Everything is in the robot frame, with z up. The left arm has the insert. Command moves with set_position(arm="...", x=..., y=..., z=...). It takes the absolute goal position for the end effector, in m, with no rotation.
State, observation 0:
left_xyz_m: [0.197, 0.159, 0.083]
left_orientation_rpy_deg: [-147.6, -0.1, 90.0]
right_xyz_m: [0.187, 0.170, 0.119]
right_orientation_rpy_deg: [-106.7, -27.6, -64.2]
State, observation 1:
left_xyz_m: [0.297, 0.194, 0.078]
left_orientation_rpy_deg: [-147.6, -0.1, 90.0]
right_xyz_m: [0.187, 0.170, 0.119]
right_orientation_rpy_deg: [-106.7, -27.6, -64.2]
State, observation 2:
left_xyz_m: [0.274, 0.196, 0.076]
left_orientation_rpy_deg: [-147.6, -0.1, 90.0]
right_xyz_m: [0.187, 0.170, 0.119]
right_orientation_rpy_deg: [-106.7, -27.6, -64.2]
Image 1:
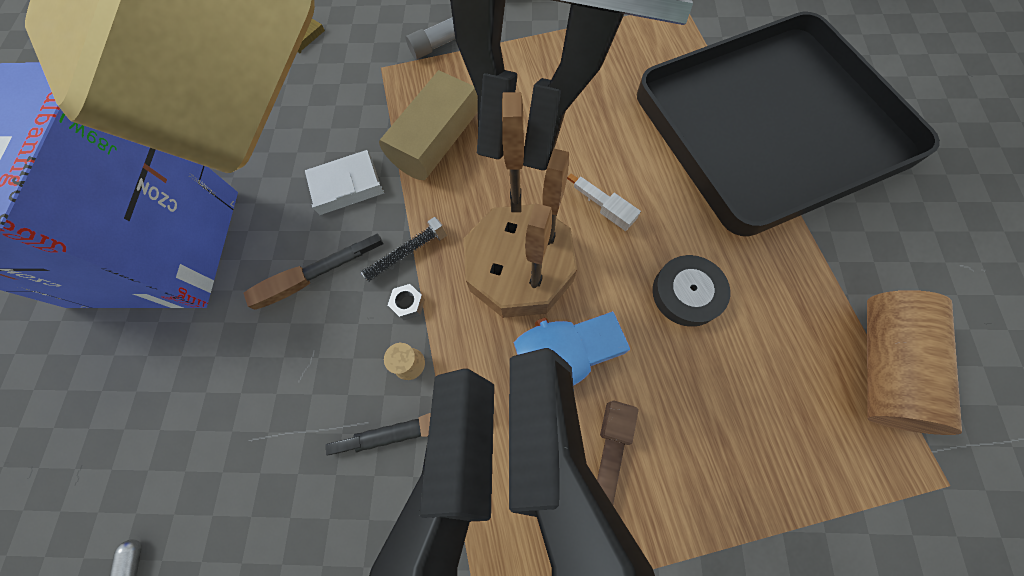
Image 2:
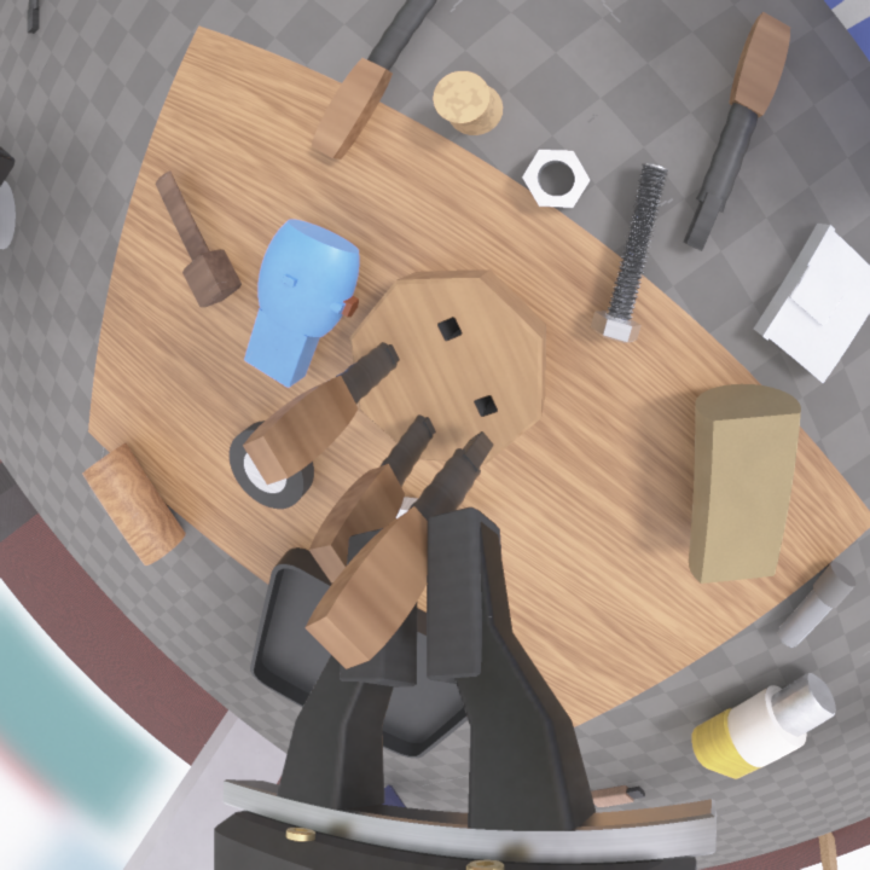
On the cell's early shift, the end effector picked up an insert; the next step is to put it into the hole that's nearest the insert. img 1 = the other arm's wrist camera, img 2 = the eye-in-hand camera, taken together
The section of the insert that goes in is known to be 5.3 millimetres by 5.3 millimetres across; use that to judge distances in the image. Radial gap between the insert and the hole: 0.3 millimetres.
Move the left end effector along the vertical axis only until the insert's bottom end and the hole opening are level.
set_position(arm="left", x=0.274, y=0.196, z=0.064)
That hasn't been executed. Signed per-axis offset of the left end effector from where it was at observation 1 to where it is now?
[-0.023, 0.002, -0.002]
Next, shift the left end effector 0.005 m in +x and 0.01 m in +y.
set_position(arm="left", x=0.279, y=0.206, z=0.076)
